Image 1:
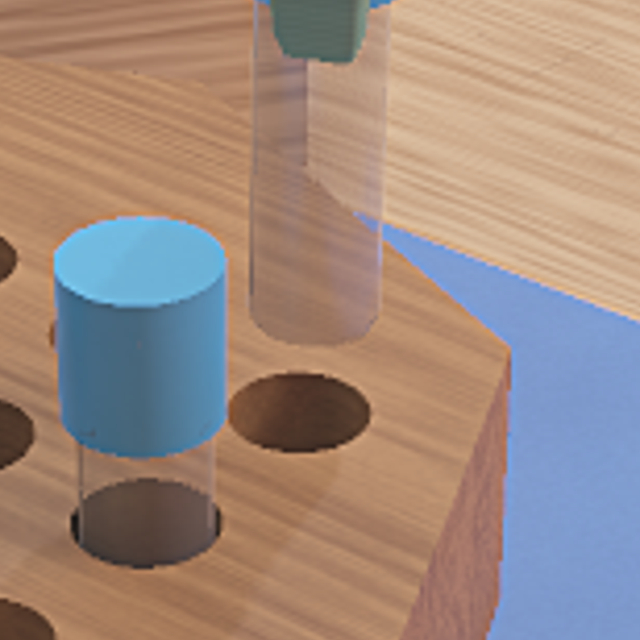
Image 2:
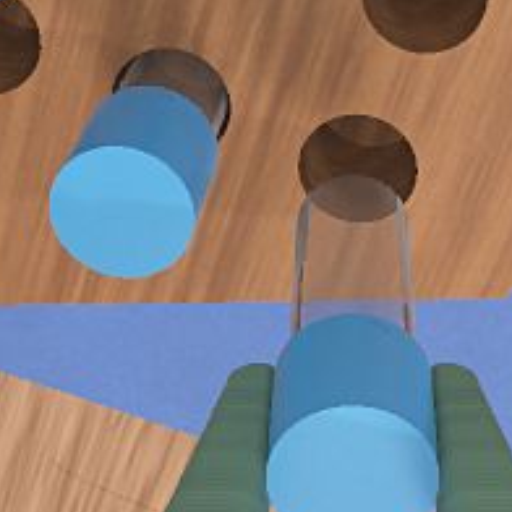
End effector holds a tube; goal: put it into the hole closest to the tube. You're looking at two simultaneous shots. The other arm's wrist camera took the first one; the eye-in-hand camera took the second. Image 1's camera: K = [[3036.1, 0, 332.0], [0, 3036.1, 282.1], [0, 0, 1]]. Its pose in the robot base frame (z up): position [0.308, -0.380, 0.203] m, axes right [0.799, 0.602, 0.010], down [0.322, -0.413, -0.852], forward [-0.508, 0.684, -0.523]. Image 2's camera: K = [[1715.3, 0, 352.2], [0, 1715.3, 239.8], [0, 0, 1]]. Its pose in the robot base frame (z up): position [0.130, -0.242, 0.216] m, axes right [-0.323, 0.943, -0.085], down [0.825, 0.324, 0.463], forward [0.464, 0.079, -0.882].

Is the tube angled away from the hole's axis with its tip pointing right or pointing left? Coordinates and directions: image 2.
left

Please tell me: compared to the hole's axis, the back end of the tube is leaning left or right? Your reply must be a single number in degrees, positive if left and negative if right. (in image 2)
-5

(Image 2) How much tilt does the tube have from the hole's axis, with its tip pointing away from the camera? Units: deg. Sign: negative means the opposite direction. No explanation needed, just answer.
1

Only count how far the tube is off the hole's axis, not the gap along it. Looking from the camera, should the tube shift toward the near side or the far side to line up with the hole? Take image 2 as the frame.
Near side

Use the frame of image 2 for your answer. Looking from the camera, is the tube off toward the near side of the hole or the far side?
Far side
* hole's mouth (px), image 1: (299, 412)
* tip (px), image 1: (313, 319)
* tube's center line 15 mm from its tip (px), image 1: (318, 130)
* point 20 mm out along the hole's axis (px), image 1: (300, 176)
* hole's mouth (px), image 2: (357, 169)
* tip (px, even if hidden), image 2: (352, 220)
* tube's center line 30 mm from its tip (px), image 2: (352, 412)
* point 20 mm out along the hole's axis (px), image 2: (336, 277)
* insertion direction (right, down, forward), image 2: [0.09, -0.46, 0.88]
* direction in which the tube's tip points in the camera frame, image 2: [0.00, -0.46, 0.89]
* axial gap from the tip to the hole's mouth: 8 mm
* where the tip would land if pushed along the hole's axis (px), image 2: (360, 179)
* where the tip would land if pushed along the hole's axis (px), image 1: (312, 412)
